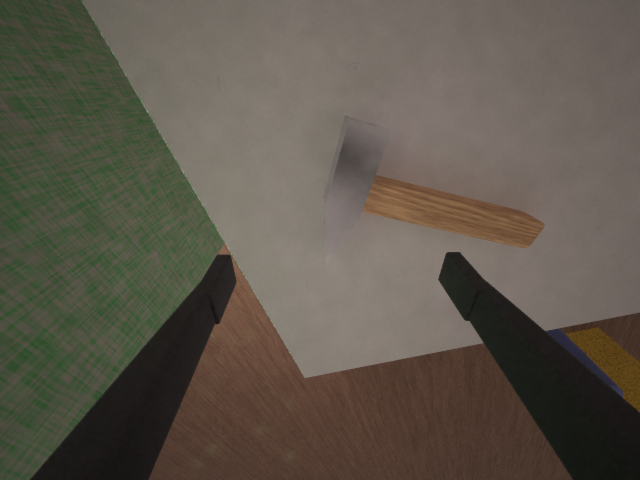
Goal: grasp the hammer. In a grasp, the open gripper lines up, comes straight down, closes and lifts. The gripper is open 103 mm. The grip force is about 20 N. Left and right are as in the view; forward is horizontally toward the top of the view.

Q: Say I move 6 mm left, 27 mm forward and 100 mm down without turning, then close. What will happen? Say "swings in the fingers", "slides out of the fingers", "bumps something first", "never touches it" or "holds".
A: holds
